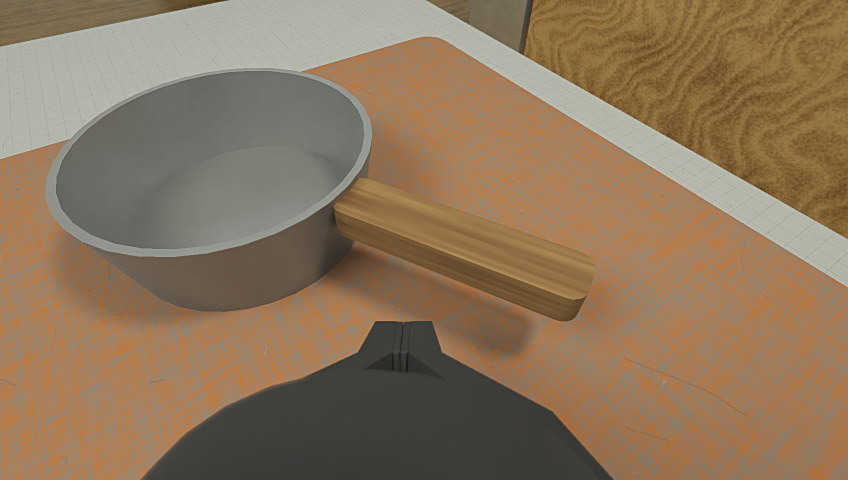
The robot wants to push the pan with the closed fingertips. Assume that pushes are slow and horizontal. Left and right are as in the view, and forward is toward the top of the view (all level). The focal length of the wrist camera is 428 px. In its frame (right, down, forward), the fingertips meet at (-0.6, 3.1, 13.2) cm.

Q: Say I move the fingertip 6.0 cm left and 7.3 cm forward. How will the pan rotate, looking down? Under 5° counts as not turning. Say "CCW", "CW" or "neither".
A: neither

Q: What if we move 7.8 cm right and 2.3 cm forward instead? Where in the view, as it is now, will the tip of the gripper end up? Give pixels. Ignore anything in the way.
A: (631, 280)

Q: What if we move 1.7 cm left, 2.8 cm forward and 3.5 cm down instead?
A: (367, 321)
